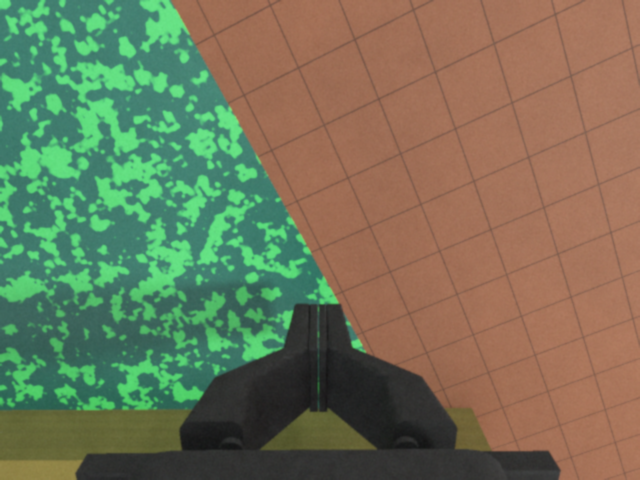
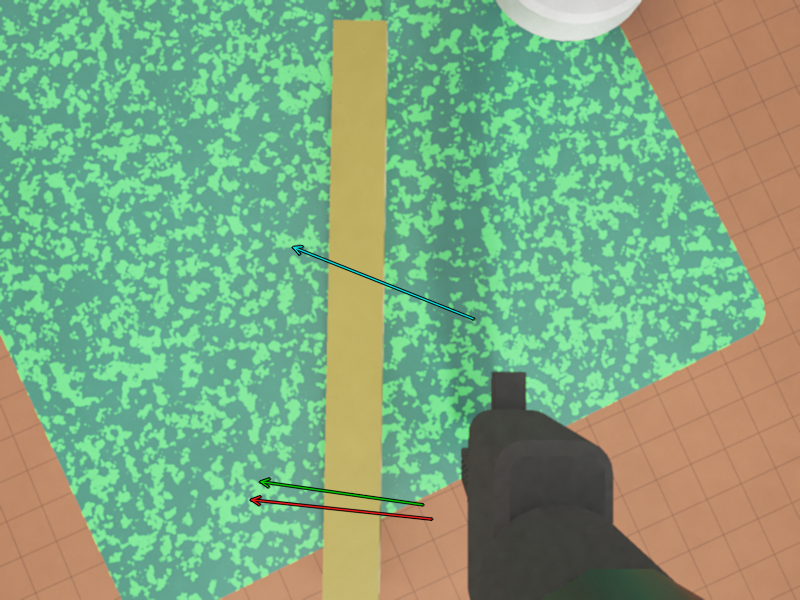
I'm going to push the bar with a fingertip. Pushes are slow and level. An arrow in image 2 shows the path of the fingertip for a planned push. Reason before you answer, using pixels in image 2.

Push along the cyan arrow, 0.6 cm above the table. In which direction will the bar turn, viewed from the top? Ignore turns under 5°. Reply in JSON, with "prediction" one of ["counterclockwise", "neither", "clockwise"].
Center of mass: [357, 307]
Path: [473, 318] to [293, 247]
Looking along the push, its line passes 1.6 cm right of the center of mass.
Pushing on the right turns it counterclockwise.
Answer: {"prediction": "counterclockwise"}
